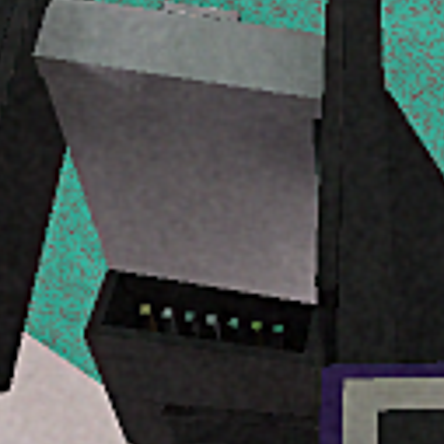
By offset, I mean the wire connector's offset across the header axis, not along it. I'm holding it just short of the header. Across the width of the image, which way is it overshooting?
To the right.
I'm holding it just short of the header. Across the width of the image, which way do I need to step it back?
To the left.
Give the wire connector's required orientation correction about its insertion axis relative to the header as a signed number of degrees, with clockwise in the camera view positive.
-2°
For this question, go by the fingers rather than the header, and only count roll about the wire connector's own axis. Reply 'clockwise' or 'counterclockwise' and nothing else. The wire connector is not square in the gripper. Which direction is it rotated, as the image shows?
clockwise
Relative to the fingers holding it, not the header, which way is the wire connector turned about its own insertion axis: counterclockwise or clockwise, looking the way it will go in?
Clockwise
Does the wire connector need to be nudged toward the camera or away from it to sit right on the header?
Away from it
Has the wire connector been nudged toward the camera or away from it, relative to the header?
Toward it
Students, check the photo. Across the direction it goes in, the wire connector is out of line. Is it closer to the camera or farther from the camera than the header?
Closer
